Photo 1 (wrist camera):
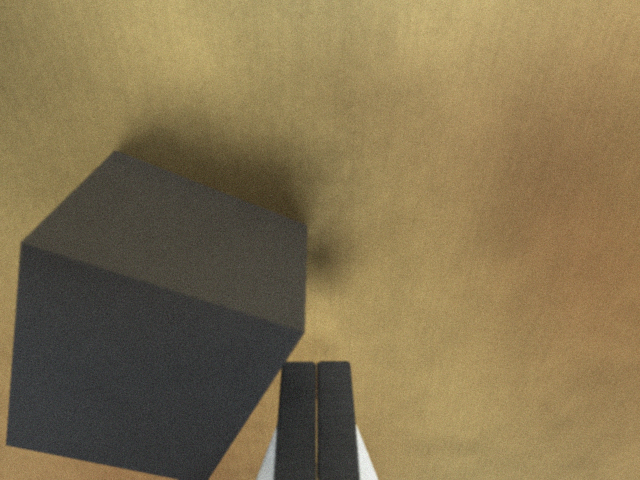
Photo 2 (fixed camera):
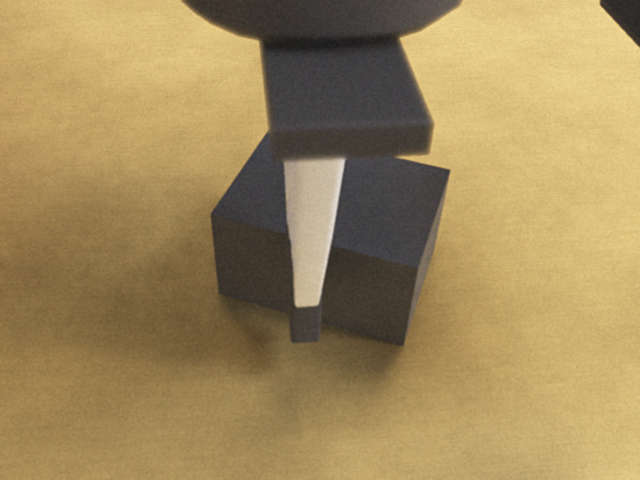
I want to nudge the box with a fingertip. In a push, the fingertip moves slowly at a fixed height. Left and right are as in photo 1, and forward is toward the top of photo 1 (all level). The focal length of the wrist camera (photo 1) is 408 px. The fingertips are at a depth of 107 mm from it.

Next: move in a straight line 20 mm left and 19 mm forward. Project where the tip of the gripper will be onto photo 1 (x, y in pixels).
[232, 320]

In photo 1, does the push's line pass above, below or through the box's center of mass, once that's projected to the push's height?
Above it

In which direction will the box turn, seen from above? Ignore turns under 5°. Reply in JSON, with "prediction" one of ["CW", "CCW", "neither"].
{"prediction": "CCW"}

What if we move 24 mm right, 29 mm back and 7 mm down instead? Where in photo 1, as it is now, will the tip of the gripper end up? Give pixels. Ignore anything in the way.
[392, 408]

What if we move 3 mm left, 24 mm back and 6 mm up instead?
[305, 442]
